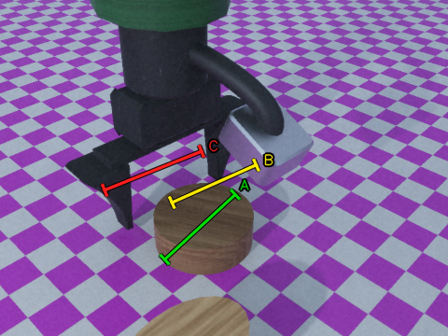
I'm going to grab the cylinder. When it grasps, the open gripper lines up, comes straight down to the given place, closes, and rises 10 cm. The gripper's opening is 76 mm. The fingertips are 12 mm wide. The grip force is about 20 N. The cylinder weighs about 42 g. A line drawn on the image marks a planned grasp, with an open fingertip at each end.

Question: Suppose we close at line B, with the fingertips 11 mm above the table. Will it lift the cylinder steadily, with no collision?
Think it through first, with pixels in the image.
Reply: Open fingertips: (171, 202) and (256, 164)
Way in: a finger hits the cylinder at (171, 191).
Answer: No
